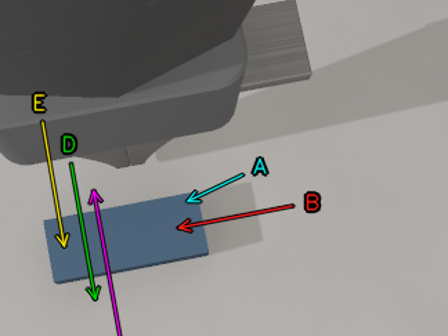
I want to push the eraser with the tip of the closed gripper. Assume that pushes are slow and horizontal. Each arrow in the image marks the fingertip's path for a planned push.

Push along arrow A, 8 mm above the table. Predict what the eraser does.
It slides along with almost no turn.
